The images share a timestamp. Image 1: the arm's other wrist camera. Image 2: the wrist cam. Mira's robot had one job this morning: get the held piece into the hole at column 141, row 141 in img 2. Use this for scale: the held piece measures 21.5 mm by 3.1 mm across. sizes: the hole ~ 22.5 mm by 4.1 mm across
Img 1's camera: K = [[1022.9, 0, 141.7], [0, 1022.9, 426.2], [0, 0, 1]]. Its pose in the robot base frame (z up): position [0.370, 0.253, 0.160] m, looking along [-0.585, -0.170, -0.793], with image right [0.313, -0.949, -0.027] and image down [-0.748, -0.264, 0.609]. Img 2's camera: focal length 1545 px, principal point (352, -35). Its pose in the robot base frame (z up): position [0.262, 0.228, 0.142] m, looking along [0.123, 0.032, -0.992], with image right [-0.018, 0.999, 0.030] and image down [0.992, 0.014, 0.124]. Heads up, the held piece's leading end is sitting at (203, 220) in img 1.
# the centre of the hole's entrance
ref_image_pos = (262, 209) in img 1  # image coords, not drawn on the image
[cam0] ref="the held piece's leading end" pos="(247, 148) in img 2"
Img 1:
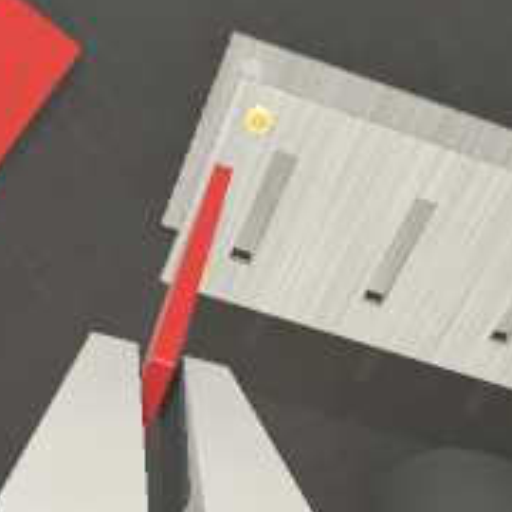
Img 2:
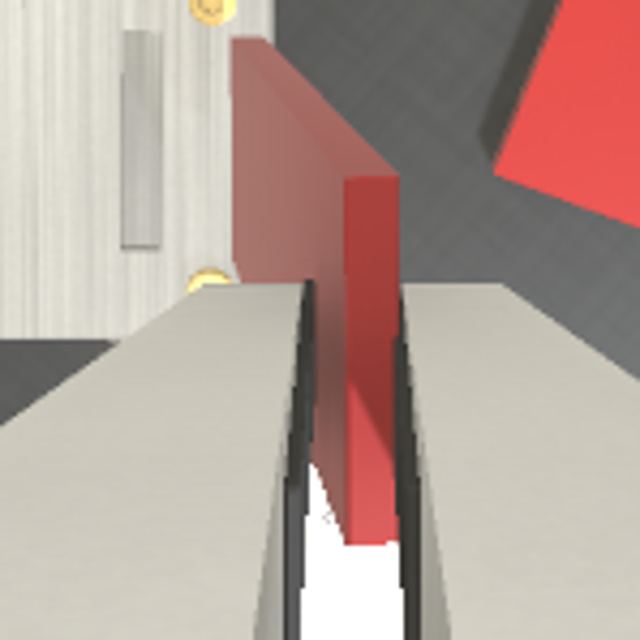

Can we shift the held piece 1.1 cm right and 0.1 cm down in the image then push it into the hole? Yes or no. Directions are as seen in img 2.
No. That move goes the wrong way. Tilt the held piece's tail end 8.9 degrees left and 2.1 degrees down in the image, pivoting on its leading end. Move the held piece 1.1 cm left and 0.1 cm down in the image. Then guide it straight in.
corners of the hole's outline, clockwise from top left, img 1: (275, 149), (298, 156), (249, 265), (228, 259)
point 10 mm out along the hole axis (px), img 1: (265, 235)
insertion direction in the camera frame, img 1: [0.03, -0.61, 0.79]
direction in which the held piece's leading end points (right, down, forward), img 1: [0.18, -0.59, 0.79]
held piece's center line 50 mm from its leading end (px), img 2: (340, 309)
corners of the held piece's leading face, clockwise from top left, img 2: (229, 36), (262, 35), (264, 259), (232, 260)
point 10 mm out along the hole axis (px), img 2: (130, 167)
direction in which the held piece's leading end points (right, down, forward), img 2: [-0.18, -0.09, 0.98]
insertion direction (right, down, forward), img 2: [-0.03, -0.12, 0.99]
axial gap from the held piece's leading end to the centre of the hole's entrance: 0.9 cm
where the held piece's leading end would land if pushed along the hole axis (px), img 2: (250, 128)
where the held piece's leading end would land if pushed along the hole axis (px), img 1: (202, 199)

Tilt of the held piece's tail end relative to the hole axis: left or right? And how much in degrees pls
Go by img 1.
left, 8.9 degrees

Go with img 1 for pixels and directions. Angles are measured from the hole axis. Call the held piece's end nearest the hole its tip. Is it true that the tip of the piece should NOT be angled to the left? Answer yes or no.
no

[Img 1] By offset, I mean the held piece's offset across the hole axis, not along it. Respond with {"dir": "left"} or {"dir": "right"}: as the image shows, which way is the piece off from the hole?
{"dir": "left"}

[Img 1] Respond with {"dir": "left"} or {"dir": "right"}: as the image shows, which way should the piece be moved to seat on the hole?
{"dir": "right"}
